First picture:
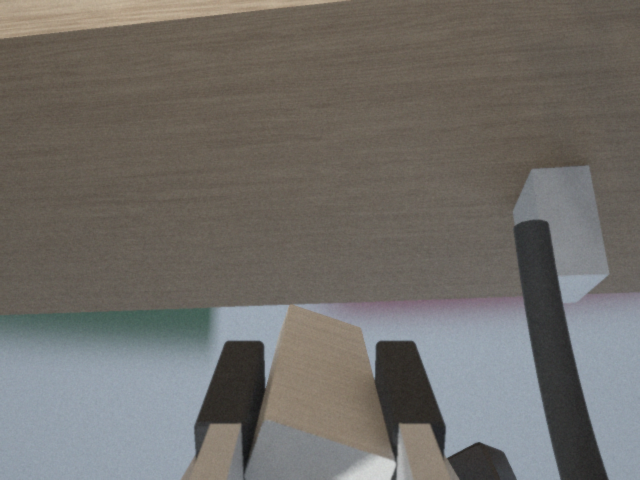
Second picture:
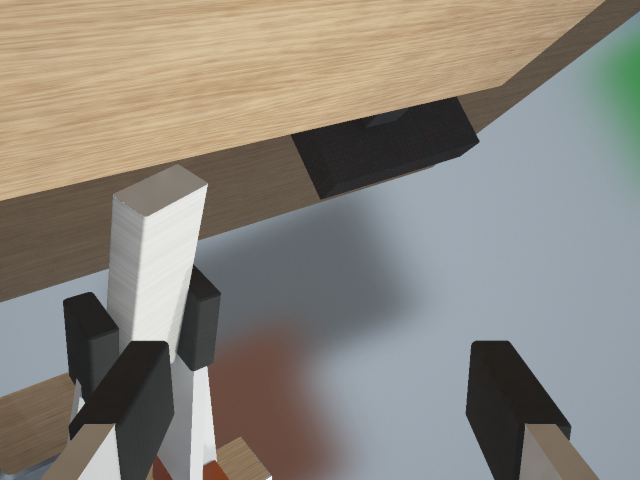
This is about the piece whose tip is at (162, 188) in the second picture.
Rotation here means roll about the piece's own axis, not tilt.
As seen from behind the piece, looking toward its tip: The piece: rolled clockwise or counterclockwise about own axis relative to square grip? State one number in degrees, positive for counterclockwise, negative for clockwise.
-19
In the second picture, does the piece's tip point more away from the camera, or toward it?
toward
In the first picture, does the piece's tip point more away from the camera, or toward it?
away
